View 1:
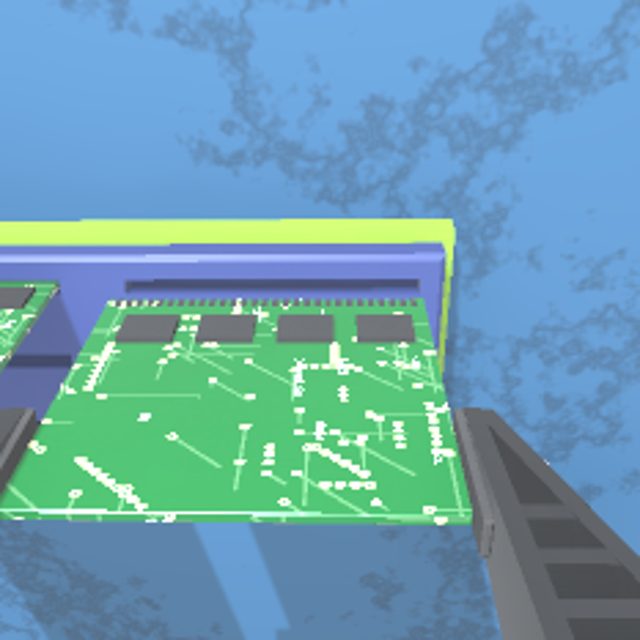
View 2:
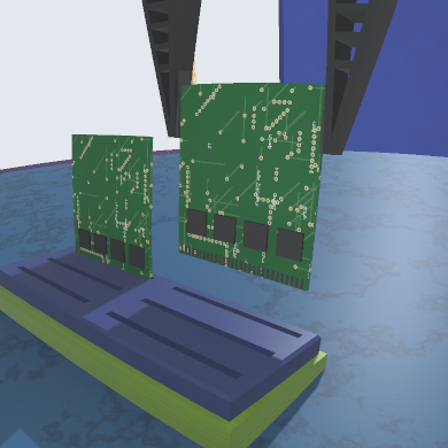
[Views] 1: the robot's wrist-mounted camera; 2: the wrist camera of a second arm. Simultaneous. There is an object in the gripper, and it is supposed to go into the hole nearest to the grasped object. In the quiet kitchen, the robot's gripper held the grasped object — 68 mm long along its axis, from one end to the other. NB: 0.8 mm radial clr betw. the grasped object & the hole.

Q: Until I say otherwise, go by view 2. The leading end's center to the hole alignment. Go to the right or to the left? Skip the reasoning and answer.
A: left

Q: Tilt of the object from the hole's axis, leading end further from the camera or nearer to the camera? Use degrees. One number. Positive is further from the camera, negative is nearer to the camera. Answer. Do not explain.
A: 0

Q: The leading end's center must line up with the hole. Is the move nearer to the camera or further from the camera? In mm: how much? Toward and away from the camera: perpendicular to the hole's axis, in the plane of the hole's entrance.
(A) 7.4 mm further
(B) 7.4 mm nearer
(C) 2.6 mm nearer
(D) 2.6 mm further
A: C

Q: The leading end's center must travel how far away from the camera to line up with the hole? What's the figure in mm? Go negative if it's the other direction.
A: -2.6

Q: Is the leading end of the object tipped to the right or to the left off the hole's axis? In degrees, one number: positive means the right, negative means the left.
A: 1

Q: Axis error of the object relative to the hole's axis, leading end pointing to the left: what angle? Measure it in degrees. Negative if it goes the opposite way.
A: -1
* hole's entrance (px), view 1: (271, 286)
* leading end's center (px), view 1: (265, 302)
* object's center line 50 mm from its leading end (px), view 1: (242, 440)
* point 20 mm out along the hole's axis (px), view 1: (266, 326)
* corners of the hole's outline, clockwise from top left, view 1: (124, 279), (420, 278), (419, 293), (125, 294)
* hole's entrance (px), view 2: (231, 309)
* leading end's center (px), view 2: (237, 269)
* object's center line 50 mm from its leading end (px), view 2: (244, 134)
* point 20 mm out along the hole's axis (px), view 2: (234, 259)
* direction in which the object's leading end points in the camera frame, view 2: [-0.04, 0.90, 0.44]
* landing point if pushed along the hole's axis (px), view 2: (234, 307)
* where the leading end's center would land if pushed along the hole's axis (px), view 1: (269, 273)

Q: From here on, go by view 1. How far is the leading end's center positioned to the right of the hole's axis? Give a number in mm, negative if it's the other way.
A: -0.9

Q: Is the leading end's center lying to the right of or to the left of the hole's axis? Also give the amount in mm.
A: left, 0.9 mm
